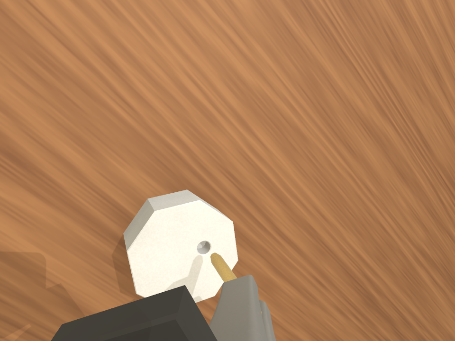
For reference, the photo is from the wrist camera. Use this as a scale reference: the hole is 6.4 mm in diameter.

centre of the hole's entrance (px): [204, 248]
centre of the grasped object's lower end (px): [214, 256]
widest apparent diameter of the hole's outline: 14 px
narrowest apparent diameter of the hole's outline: 12 px
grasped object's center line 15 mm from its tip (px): [228, 276]
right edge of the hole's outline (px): [210, 247]
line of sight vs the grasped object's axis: 39 degrees
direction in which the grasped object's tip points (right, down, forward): [-0.40, -0.29, 0.87]
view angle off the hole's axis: 29 degrees
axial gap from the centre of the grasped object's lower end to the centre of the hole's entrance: 12.4 mm
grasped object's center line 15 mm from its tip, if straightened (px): [226, 271]
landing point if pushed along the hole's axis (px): [205, 245]
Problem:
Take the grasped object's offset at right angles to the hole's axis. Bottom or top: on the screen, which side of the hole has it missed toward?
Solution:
top
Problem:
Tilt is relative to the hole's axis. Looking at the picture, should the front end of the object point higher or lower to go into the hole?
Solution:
lower
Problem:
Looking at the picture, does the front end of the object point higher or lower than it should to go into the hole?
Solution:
higher
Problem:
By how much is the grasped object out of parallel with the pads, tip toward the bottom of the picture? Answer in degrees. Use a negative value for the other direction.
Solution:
-8
